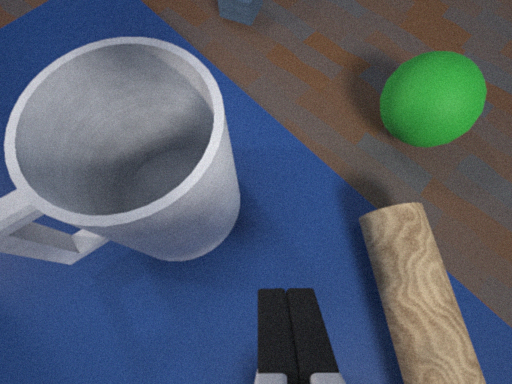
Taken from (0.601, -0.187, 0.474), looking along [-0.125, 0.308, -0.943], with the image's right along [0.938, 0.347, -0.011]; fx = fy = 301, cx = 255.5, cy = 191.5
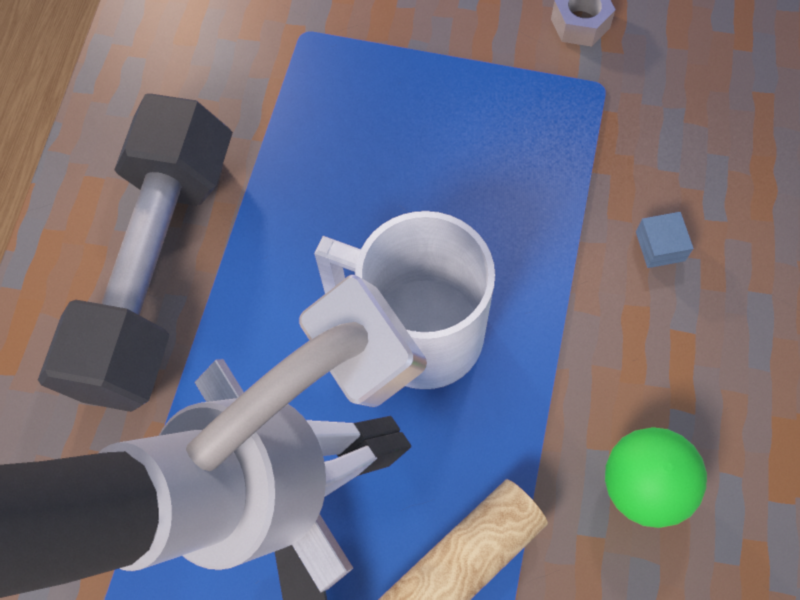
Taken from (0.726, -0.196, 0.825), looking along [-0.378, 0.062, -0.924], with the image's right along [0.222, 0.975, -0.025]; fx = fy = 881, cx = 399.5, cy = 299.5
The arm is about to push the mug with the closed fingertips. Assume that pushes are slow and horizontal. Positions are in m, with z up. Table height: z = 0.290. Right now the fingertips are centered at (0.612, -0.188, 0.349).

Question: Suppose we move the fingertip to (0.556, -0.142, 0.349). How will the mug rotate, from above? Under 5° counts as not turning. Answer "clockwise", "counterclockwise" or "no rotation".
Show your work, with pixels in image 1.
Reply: The push goes from (285, 310) to (202, 163).
In image 1, it goes mostly up.
The center of mass is at (151, 183). Projected to the push's height, it's at (137, 168).
The push's line passes right of the center of mass.
Pushing up, right of the center of mass, turns it counterclockwise.
Answer: counterclockwise

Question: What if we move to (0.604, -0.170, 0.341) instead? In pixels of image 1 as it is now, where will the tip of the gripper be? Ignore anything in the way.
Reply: (278, 261)

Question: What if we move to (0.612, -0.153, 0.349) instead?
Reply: (311, 227)

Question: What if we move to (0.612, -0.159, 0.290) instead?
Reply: (292, 258)

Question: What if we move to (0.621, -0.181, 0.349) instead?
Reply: (313, 301)
